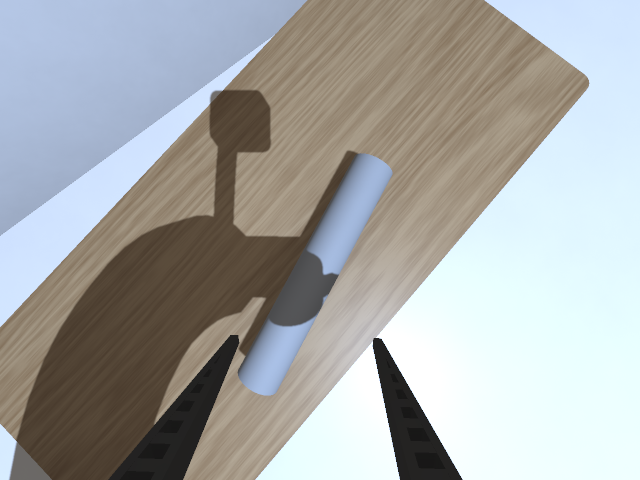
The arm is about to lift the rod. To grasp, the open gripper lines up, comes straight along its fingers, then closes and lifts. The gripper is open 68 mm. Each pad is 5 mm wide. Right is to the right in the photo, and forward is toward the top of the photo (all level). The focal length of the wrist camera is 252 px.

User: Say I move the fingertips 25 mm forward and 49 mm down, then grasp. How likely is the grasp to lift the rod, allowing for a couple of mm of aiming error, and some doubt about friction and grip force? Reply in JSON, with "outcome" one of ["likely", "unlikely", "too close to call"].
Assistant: {"outcome": "unlikely"}

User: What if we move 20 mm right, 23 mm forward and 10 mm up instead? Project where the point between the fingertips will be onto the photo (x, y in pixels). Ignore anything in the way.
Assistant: (347, 298)

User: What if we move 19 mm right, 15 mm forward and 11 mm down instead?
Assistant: (340, 306)

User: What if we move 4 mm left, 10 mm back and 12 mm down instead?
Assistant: (299, 352)

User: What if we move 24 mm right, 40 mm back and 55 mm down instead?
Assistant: (345, 374)

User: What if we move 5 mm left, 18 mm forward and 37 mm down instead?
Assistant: (301, 294)

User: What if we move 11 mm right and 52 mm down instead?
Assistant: (327, 317)

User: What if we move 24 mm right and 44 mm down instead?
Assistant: (345, 320)

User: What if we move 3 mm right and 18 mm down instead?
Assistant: (312, 330)
